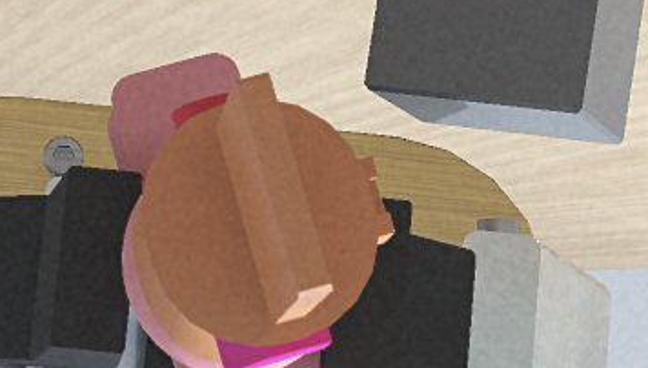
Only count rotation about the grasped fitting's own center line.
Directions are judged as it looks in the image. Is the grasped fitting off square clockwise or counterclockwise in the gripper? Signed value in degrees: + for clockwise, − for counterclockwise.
-22
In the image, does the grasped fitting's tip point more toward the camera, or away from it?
toward
